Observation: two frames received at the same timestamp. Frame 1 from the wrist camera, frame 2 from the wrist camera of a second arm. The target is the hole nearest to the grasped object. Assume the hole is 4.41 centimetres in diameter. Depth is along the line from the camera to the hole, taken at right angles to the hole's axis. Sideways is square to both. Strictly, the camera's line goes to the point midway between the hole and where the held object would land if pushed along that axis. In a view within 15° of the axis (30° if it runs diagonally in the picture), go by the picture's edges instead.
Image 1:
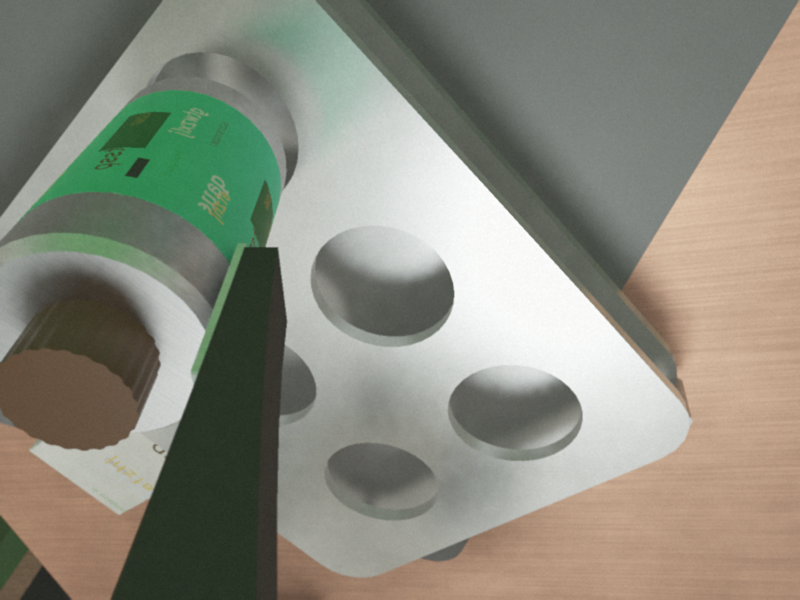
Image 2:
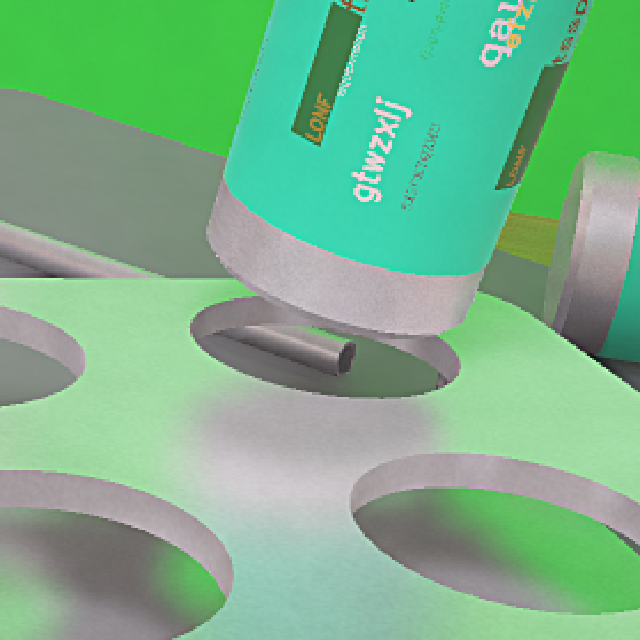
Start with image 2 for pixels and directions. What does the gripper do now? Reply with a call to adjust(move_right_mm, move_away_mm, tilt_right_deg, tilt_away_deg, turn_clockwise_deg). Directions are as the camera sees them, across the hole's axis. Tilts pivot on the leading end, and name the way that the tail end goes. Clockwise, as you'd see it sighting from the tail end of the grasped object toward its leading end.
adjust(0.4, 1.3, -9, 3, 0)
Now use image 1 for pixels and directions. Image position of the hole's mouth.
[219, 136]
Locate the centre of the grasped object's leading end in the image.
[203, 157]
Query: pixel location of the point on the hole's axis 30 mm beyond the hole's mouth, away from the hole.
[170, 185]
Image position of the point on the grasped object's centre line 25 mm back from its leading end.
[177, 203]
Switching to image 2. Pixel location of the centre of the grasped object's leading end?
[334, 279]
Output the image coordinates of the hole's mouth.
[325, 343]
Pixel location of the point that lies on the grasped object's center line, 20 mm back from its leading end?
[375, 160]
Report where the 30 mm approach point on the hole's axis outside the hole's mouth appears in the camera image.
[356, 159]
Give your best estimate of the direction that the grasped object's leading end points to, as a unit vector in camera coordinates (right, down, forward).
[-0.27, 0.81, 0.52]
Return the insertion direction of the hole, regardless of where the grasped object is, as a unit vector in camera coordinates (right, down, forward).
[-0.12, 0.88, 0.47]
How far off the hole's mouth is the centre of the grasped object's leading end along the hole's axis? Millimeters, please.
11.2 mm
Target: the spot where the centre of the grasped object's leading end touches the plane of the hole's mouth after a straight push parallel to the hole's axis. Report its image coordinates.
[322, 345]
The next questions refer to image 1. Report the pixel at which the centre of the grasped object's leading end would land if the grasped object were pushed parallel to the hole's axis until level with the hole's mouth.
[220, 140]
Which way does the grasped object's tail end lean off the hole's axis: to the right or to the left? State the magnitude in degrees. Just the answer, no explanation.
7° right
